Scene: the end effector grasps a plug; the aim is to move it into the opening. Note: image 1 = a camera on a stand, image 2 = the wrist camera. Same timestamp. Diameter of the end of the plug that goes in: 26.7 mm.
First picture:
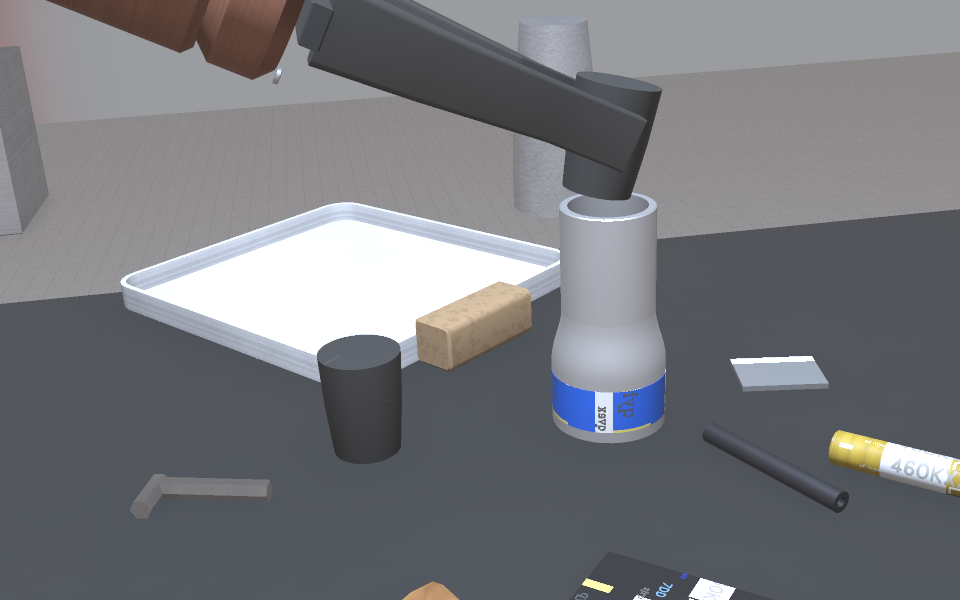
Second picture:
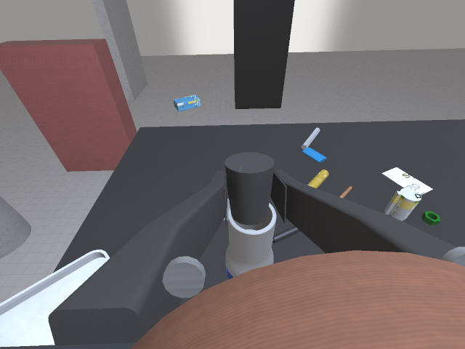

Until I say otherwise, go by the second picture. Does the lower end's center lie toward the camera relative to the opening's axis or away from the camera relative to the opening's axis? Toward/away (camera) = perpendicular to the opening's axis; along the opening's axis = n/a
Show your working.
The second picture: lower end at (249, 213), opening at (252, 213)
The first picture: lower end at (596, 190), opening at (607, 204)
Let g be the gap along the axis, d the offset away from the second picture's camera, and s the offset to the right in the second picture
s ≈ -2.0 mm
In the second picture it looks 0.2 mm out along the axis: 0.64 g + 0.77 d + 0.01 s = 0.2
In the first picture it looks 4.9 mm out along the axis: 0.95 g + 0.04 d - 0.3 s = 4.9
Solving: g = 4.7 mm, d = -3.6 mm
So: Toward
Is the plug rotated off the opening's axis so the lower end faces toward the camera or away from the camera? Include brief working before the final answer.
If it were straight, the plug would be seen about 40° from end-on
It's seen about 52° from end-on
Its back end leans 52 - 40 = 12° away from the camera, so its lower end points toward the camera
So: Toward
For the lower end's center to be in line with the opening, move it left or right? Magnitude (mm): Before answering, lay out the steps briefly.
Lower end at (249, 213), opening at (252, 213)
Gap along the axis ≈ 4.7 mm
Pushed straight in, it lands at (248, 217)
Its miss has a component of 2.9 px left
Scale that way ≈ 1.5 px/mm
Offset = 2.9 / 1.5 = 1.9 mm
So: Right, 1.9 mm
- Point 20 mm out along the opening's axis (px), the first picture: (607, 146)
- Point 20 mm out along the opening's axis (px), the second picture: (253, 192)
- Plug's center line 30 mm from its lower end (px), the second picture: (249, 172)
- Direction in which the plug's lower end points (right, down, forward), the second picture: [0.03, 0.88, 0.47]
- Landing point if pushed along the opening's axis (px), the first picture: (596, 203)
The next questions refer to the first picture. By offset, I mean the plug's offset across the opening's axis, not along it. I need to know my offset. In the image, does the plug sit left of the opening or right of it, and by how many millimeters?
Left of it, 3.8 mm
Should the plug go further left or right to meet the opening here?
right
